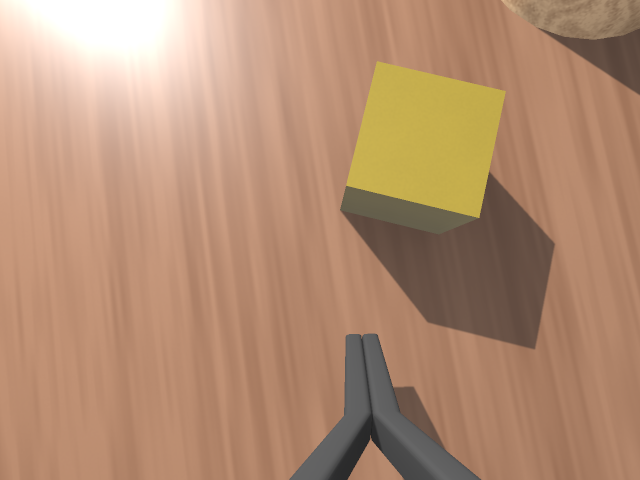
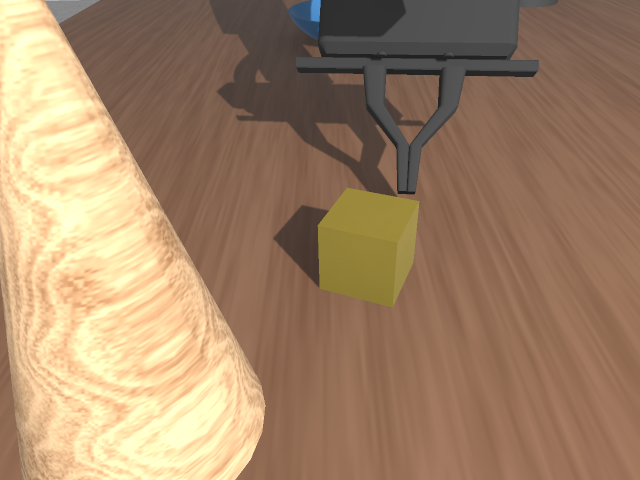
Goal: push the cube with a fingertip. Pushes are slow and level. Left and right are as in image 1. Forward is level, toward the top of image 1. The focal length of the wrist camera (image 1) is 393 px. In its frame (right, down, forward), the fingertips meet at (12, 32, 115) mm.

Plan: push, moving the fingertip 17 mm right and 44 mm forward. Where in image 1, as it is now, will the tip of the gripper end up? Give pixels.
(414, 199)

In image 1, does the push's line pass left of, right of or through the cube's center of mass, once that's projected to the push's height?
Right of it

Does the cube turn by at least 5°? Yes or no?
Yes
